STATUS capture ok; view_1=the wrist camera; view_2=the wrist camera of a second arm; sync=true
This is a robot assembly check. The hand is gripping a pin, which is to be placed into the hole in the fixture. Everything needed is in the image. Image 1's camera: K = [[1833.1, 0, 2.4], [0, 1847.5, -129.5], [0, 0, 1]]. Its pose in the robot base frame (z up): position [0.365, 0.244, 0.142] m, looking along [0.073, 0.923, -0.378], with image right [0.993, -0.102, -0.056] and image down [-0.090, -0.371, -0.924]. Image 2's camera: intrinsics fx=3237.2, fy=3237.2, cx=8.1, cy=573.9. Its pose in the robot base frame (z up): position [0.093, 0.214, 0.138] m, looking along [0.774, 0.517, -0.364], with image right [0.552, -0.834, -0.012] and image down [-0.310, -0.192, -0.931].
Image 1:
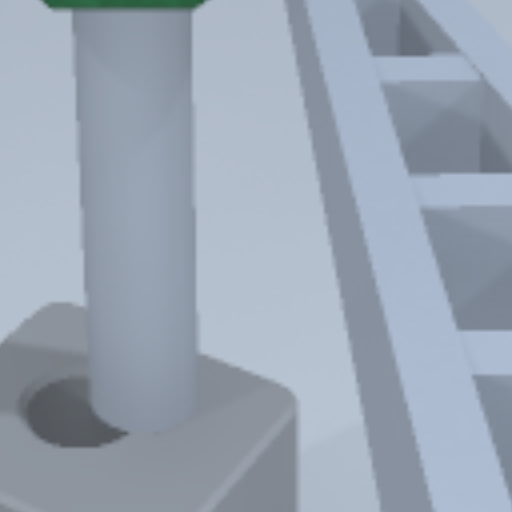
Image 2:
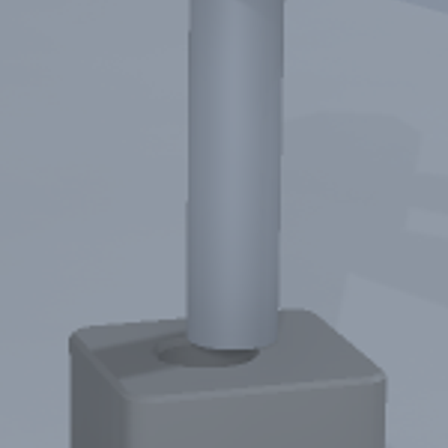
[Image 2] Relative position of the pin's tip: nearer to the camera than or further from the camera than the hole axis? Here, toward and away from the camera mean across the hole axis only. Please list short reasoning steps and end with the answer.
Image 2: bottom at [232, 336], hole at [205, 351]
Image 1: bottom at [144, 396], hole at [80, 405]
Let g be the gap along the axis, d the offset away from image 2's camera, and s the offset to the right in image 2
s ≈ 2.9 mm
In image 2 it looks 1.7 mm out along the axis: 0.95 g + 0.3 d = 1.7
In image 1 it looks 5.8 mm across the axis (right is positive): 0.81 d + 0.59 s = 5.8
Solving: g = 0.2 mm, d = 5.0 mm
So: further
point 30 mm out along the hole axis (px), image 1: [66, 115]
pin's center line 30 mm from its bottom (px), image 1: [134, 106]
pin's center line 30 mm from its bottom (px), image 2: [235, 62]
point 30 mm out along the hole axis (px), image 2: [208, 74]
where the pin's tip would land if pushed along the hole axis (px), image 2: [231, 337]
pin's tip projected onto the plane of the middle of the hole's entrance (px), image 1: [144, 398]

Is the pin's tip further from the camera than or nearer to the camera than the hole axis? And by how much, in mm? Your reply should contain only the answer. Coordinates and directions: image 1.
further, 0.8 mm
